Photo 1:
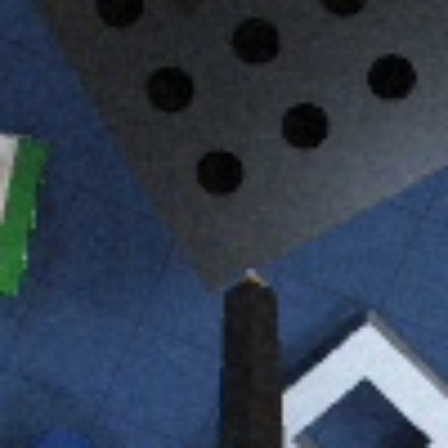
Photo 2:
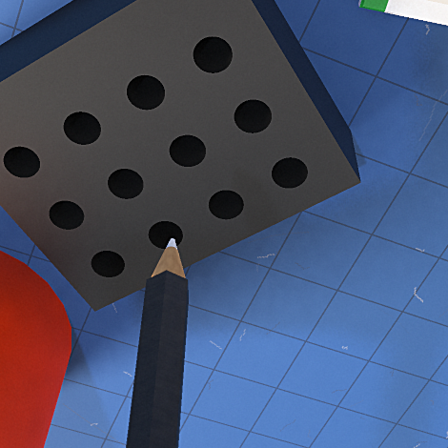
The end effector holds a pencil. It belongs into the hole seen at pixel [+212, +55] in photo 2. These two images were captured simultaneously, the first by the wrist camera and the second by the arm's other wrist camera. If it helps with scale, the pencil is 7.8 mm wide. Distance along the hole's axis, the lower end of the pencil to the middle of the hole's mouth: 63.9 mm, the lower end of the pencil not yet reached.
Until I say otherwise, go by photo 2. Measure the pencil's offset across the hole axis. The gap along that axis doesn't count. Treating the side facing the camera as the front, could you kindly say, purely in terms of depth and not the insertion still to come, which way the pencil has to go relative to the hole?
Toward the front
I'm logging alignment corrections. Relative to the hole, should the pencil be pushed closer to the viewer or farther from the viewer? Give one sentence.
It should be pushed closer to the viewer.
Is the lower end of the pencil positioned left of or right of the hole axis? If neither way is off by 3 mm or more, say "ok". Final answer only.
left
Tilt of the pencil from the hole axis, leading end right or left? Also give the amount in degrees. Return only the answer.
1.1° right
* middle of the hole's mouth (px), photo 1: [219, 173]
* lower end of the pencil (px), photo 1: [250, 271]
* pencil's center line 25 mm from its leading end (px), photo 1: [250, 338]
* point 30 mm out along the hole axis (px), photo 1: [212, 222]
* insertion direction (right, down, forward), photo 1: [0.01, -0.08, 1.00]
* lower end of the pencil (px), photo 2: [172, 240]
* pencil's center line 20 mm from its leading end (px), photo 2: [165, 314]
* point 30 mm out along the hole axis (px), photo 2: [211, 123]
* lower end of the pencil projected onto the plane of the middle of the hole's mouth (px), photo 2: [183, 70]
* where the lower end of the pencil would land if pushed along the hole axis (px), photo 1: [256, 154]
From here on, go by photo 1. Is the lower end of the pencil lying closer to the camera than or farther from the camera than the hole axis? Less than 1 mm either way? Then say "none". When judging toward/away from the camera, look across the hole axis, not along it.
closer
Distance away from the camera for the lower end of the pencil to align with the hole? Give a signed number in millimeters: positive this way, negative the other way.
4.2
